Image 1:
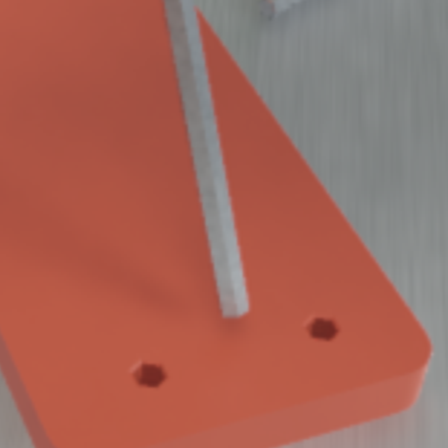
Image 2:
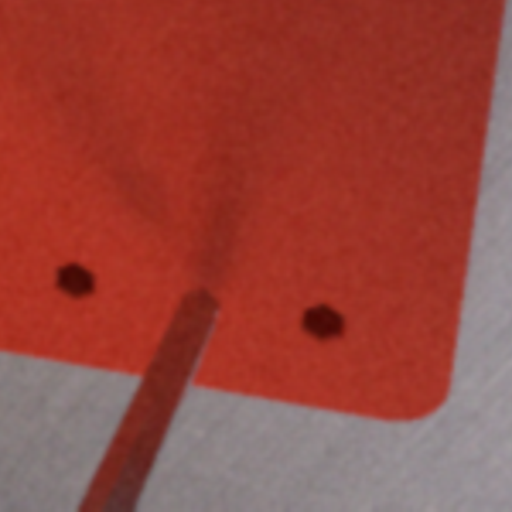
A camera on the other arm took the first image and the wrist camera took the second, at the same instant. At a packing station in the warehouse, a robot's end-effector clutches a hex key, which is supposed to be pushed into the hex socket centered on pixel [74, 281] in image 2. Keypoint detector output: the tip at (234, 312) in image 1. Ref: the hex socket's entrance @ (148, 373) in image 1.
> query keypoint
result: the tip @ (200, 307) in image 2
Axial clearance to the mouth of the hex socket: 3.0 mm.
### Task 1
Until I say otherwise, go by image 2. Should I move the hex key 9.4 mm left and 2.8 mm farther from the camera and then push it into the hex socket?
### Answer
No. Tilt the hex key's rear end 7° right and 24° farther from the camera, pivoting on its tip. Roll it 7° counterclockwise, as seen from its rear end. Then make that move, and guide it straight in.
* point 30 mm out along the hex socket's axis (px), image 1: (172, 131)
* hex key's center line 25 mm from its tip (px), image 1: (188, 64)
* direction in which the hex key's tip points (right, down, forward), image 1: [0.21, 0.88, 0.42]
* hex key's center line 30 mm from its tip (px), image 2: (131, 461)
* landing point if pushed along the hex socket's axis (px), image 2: (203, 279)
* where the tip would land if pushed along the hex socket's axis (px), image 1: (231, 332)
